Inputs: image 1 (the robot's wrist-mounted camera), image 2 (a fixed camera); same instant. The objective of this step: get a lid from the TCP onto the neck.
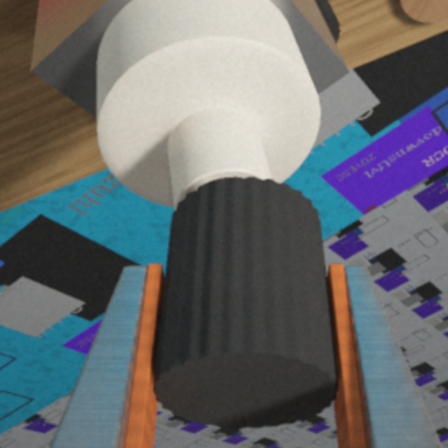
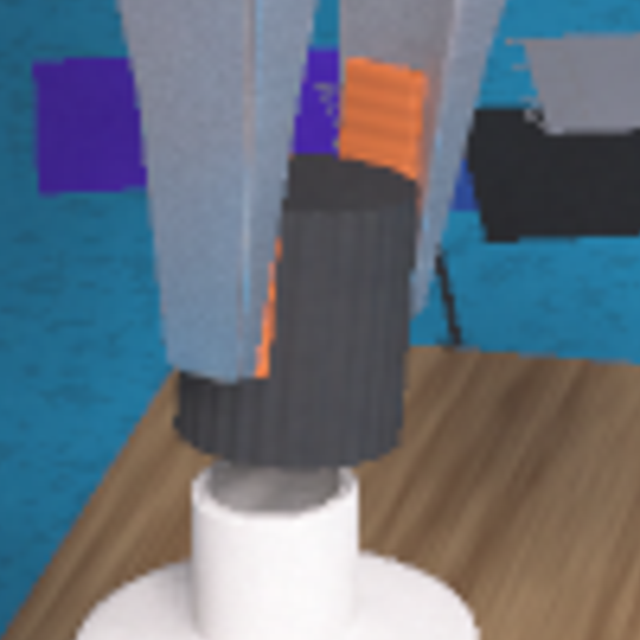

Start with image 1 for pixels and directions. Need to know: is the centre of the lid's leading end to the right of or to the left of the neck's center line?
right
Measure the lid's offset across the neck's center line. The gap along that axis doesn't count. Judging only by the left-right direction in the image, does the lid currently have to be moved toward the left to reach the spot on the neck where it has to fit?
Yes
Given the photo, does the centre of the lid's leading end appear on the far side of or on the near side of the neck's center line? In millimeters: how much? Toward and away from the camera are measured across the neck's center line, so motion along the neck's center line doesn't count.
near side, 3 mm
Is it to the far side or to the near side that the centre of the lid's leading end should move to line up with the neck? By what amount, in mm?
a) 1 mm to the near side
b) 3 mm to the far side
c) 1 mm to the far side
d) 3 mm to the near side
b
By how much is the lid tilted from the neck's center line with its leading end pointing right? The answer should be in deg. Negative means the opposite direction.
10
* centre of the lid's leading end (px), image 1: [245, 227]
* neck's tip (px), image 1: [226, 206]
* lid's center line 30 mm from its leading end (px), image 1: [245, 388]
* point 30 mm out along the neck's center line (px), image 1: [254, 344]
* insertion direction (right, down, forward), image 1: [-0.17, -0.73, 0.66]
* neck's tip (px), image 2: [274, 484]
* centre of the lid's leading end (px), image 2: [287, 433]
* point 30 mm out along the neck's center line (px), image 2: [272, 257]
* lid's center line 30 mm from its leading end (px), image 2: [306, 190]
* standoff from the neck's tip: 9 mm
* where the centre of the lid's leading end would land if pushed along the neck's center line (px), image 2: [288, 499]
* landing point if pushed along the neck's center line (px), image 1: [237, 192]
